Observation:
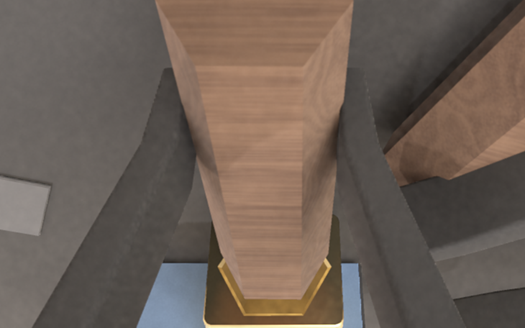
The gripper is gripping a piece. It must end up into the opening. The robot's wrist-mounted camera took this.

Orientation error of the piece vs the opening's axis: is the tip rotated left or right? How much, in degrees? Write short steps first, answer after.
Tip at [274, 253]
50 mm back along its center line: [268, 174]
If it were straight, that would be at [269, 168]
The difference has a component of 1.6 px left
At about 3.99 px/mm, that's 1.6 / 3.99 = 0.4 mm
Its back end leans asin(0.4 / 50) = 0° that way
=> 0°
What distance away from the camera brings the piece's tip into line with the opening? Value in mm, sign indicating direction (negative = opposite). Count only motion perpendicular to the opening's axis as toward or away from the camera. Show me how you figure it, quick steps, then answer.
Tip at [274, 253], opening at [274, 266]
Gap along the axis ≈ 13.8 mm
Pushed straight in, it lands at [275, 270]
Its miss has a component of 4.0 px toward the camera
Scale that way ≈ 2.83 px/mm
Offset = 4.0 / 2.83 = 1.4 mm
=> 1.4
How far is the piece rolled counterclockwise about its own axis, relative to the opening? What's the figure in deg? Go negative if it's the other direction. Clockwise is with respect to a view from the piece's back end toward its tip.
-1
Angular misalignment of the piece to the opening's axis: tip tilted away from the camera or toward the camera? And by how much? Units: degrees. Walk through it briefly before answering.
If it were straight, the piece would be seen about 25° from end-on
It's seen about 23° from end-on
Its back end leans 25 - 23 = 2° toward the camera, so its tip points away from the camera
=> away, 2°
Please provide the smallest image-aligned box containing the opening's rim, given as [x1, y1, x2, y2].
[224, 224, 324, 312]
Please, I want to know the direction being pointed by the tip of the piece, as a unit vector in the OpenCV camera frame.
[0.00, 0.58, 0.82]
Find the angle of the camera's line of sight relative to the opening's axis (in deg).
23°
